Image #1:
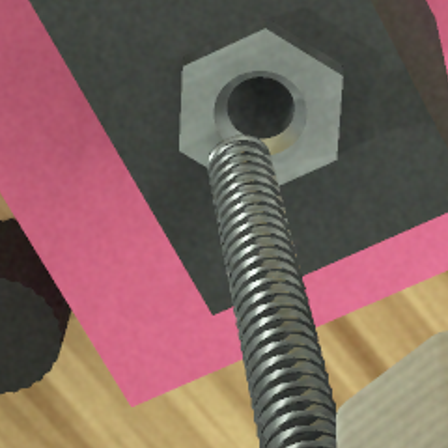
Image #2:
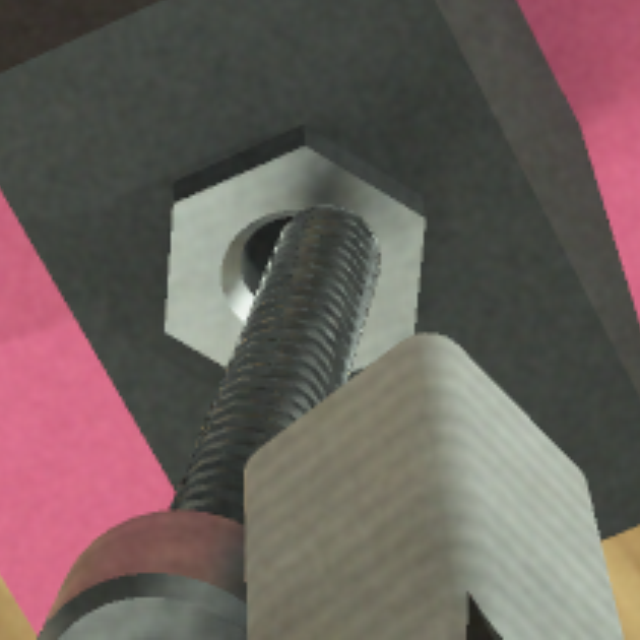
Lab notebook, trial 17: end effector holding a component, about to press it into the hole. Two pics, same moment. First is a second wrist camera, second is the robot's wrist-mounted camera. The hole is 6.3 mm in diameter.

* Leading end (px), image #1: [238, 159]
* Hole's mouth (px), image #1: [260, 113]
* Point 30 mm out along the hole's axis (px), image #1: [244, 309]
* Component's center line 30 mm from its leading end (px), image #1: [298, 428]
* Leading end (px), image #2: [329, 252]
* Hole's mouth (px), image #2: [294, 275]
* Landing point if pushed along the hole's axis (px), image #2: [327, 226]
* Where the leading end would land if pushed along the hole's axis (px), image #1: [240, 145]
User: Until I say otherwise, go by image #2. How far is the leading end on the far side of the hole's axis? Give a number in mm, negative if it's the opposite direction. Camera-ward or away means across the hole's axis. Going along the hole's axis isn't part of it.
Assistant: -3.0
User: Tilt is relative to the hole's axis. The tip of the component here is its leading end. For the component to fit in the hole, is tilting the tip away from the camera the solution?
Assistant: No
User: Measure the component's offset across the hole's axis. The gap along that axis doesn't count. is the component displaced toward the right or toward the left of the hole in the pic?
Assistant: toward the right
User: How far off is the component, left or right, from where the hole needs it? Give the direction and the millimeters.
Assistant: 2.1 mm right
